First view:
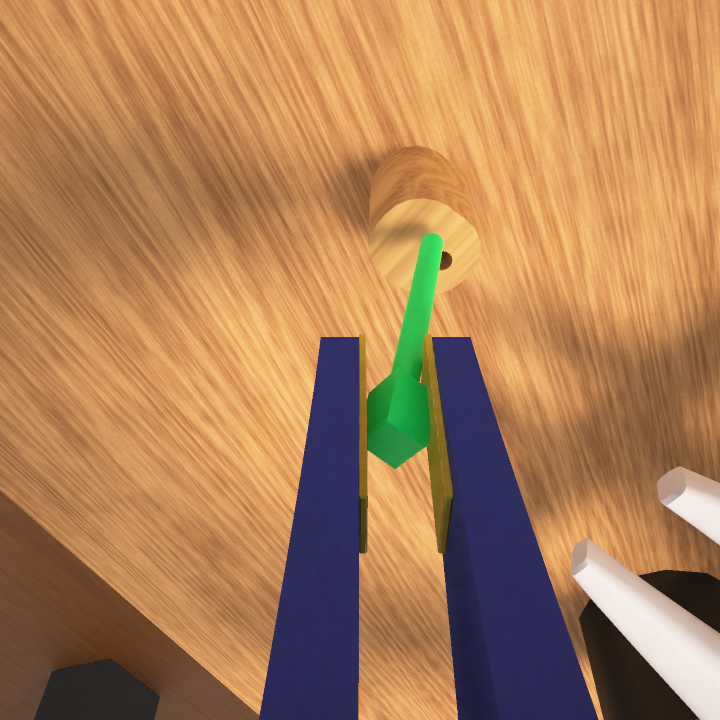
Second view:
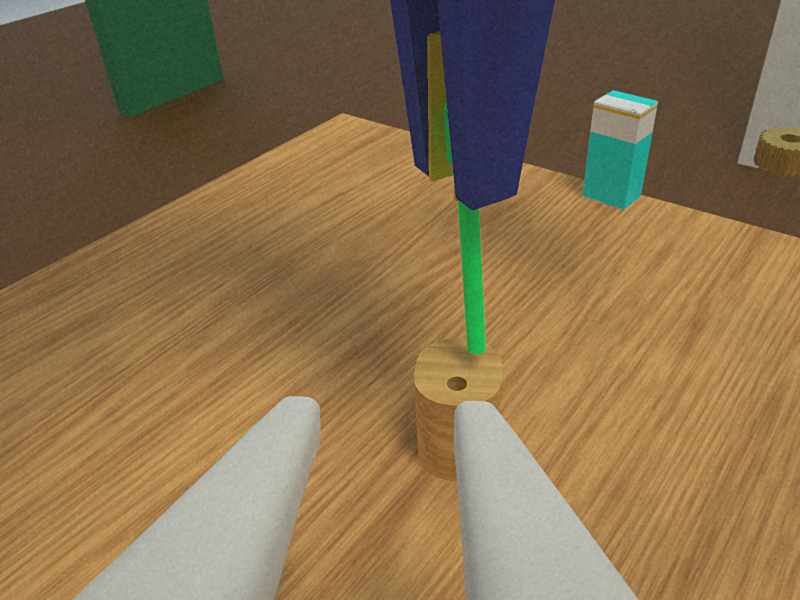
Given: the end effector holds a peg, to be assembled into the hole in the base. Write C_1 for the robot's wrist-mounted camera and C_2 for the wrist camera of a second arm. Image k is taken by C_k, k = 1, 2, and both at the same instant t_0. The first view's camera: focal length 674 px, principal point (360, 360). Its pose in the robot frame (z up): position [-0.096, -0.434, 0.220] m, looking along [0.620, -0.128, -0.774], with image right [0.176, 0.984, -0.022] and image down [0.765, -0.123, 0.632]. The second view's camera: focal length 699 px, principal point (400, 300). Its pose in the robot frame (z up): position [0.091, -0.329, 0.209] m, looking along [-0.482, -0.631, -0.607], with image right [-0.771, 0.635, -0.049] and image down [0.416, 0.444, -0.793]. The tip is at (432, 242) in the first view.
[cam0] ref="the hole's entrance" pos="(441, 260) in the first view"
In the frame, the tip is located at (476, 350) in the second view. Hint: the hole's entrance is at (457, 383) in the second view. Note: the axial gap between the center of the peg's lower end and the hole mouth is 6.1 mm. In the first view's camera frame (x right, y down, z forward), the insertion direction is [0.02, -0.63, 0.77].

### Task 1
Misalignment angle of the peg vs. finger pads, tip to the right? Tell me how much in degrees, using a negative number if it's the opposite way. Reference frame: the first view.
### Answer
10

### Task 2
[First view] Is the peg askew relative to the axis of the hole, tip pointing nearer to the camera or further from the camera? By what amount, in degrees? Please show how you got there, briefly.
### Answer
Tip at (432, 242)
50 mm back along its center line: (406, 370)
If it were straight, that would be at (449, 378)
The difference has a component of 11.8 px nearer to the camera
At about 4.17 px/mm, that's 11.8 / 4.17 = 2.8 mm
Its tail end leans asin(2.8 / 50) = 3° that way, so its tip points further from the camera
Answer: 3° further

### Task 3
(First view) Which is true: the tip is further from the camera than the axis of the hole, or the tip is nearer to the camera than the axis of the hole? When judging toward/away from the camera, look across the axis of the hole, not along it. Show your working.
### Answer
The first view: tip at (432, 242), hole at (441, 260)
The second view: tip at (476, 350), hole at (457, 383)
Let g be the gap along the axis, d the offset away from the first view's camera, and s the offset to the right in the first view
s ≈ -1.5 mm
In the first view it looks -4.6 mm out along the axis: 0.52 g + 0.85 d + 0.01 s = -4.6
In the second view it looks 9.5 mm out along the axis: 0.72 g - 0.48 d - 0.51 s = 9.5
Solving: g = 6.1 mm, d = -9.1 mm
Answer: nearer

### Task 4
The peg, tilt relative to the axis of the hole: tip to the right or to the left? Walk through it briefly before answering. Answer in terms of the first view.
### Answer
Tip at (432, 242)
50 mm back along its center line: (406, 370)
If it were straight, that would be at (449, 378)
The difference has a component of 41.0 px to the left
At about 5.51 px/mm, that's 41.0 / 5.51 = 7.4 mm
Its tail end leans asin(7.4 / 50) = 9° that way, so its tip points to the right
Answer: right
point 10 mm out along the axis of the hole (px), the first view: (443, 282)
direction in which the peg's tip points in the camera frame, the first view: [0.18, -0.60, 0.78]
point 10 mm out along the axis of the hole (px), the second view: (457, 357)
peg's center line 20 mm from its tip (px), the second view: (473, 287)
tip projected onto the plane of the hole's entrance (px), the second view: (476, 365)
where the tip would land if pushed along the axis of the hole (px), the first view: (431, 230)
